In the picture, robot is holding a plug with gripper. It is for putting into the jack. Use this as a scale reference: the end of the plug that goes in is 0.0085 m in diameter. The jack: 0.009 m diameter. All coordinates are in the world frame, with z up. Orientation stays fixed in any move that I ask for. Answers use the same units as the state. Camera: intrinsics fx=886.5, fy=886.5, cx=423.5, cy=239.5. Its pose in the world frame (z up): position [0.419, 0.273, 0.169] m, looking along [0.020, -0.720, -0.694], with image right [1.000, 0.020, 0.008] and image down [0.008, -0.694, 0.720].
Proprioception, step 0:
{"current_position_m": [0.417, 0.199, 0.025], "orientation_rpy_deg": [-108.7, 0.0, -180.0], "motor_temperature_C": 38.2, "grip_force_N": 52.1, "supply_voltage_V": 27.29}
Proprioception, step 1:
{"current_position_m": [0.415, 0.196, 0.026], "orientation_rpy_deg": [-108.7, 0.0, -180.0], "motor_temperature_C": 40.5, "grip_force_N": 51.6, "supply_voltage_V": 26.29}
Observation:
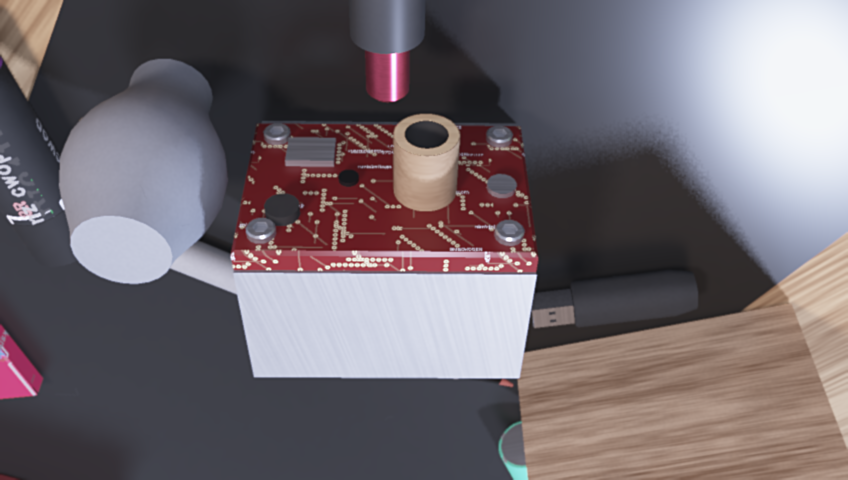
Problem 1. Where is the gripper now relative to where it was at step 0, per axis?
[-0.002, -0.003, 0.001]

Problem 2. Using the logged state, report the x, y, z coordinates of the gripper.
[0.415, 0.196, 0.026]

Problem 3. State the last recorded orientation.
[-108.7, 0.0, -180.0]

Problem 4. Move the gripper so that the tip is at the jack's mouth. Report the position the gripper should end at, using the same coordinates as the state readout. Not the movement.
[0.423, 0.189, 0.030]
